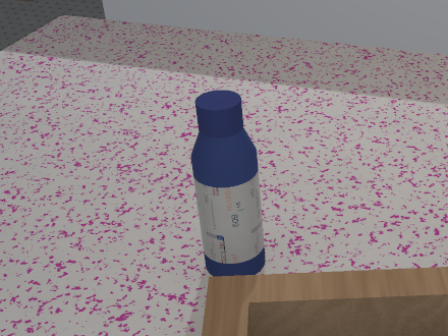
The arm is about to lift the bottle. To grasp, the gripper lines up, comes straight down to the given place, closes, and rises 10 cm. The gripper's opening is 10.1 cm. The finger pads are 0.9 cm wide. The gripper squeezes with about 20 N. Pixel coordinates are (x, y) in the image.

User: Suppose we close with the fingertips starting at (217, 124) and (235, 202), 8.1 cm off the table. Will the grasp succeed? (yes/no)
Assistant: yes
